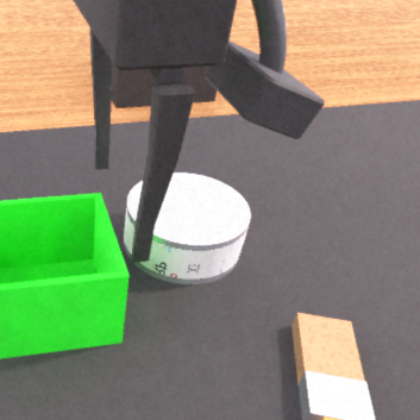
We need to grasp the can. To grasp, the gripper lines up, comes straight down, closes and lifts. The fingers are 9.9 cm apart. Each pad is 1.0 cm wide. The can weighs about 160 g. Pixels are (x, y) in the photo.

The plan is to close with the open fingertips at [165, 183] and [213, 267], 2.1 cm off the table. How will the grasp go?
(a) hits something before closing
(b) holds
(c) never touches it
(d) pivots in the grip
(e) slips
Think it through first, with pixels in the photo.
Way in: clear.
The fingers overlap it by 1.4 cm from their tips.
Width at the pads: 8.4 cm
Once gripped, the pads press on it head-on.
Weight: about 160 g
Center of mass: [184, 225], 0.1 cm horizontally from the middle of where it's gripped
The pads can hold that.
Answer: b
